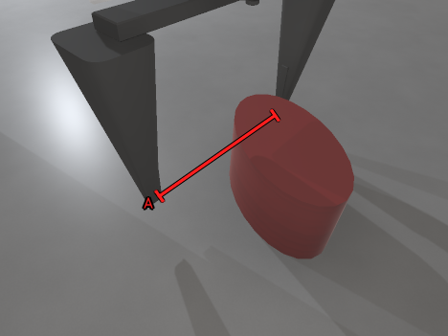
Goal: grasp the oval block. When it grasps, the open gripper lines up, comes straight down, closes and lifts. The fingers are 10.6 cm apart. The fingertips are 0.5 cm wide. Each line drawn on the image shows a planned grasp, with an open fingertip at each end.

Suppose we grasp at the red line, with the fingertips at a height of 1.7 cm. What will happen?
It slips out as the fingers close.
